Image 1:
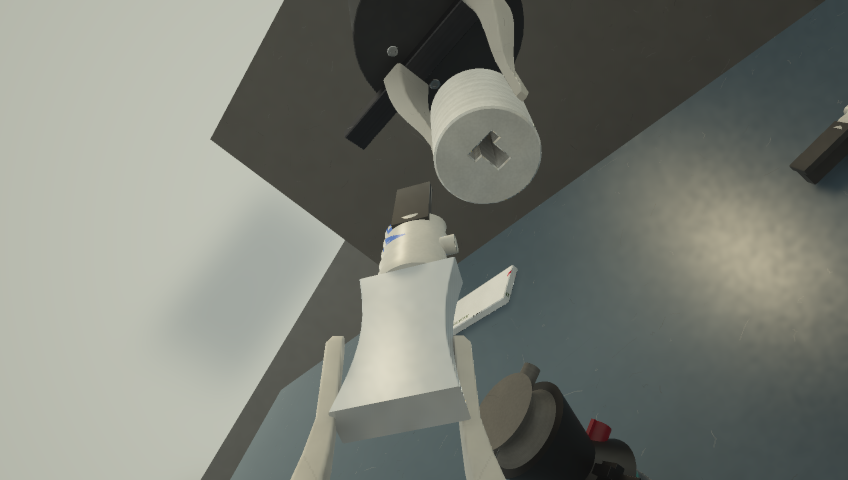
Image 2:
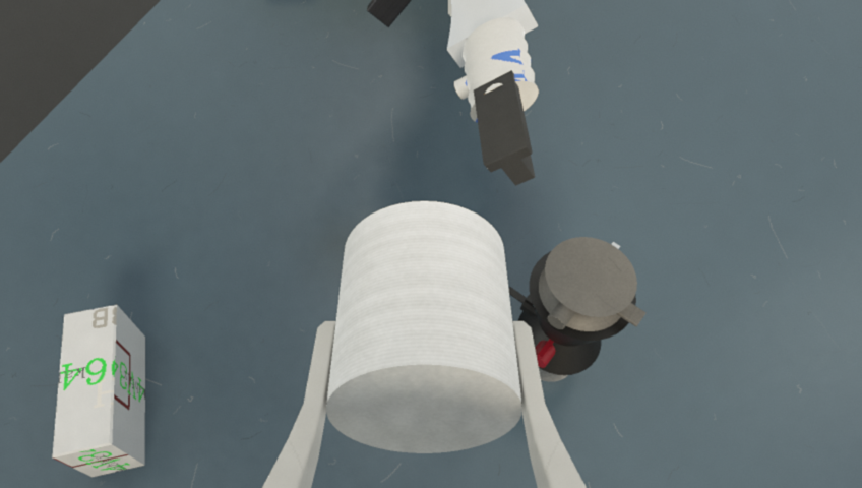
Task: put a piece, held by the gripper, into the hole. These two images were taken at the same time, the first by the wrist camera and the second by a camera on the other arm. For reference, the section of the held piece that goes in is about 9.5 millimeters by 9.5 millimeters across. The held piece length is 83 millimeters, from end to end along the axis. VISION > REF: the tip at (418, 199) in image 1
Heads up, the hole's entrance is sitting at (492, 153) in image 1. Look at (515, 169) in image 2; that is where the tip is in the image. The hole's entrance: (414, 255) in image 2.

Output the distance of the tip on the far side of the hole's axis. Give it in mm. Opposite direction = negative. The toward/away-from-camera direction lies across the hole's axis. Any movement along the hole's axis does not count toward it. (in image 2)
-9
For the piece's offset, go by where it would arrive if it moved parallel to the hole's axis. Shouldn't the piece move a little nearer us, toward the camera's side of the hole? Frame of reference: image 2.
No
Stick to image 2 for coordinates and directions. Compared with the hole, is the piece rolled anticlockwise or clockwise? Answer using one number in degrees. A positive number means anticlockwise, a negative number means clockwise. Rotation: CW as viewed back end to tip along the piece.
-32.7
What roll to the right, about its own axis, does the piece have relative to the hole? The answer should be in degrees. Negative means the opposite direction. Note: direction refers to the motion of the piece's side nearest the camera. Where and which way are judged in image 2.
-32.7
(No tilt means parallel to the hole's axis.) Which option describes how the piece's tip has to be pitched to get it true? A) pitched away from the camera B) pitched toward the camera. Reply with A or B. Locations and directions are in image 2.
B
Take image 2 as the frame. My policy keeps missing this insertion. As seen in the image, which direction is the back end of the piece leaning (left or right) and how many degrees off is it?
Left, 2.0 degrees
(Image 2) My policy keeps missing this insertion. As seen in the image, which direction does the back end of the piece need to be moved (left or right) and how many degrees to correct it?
Right, 2.0 degrees
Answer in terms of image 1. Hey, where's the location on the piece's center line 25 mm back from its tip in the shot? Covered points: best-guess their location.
(414, 241)
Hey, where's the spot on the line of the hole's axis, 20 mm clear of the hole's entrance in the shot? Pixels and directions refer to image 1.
(501, 186)
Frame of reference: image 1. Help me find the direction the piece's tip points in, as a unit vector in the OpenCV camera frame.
[0.04, -0.47, 0.88]
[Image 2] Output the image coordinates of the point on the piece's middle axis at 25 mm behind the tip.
(500, 87)
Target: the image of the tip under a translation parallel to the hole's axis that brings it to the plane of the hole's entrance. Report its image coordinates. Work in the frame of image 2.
(522, 216)
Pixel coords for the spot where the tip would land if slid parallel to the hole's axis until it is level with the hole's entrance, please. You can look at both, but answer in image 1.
(417, 178)
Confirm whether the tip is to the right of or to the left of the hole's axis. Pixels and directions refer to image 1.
left
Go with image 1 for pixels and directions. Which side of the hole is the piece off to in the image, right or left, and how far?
Left, 23 mm
